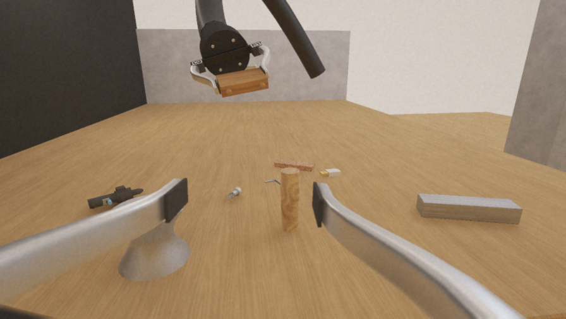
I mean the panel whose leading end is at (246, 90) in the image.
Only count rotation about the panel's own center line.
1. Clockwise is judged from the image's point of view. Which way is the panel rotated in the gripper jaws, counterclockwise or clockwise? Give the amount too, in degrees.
Clockwise, 7°
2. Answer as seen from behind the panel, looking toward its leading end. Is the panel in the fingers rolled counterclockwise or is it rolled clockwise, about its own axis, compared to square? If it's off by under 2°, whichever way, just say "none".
Counterclockwise
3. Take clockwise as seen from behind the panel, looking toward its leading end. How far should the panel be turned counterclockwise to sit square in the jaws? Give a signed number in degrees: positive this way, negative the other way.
-7
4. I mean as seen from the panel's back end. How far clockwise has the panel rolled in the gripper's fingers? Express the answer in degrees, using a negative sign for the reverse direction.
-7
